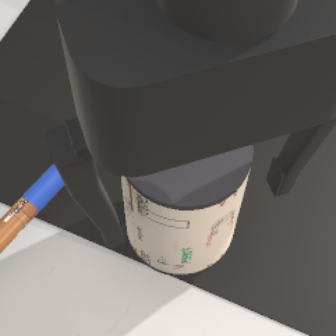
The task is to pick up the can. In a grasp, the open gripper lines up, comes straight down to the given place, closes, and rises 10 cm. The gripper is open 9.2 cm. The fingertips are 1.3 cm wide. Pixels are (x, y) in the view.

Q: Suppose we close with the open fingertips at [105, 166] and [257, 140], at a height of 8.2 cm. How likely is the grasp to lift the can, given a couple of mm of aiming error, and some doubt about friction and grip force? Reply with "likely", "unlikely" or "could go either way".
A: likely
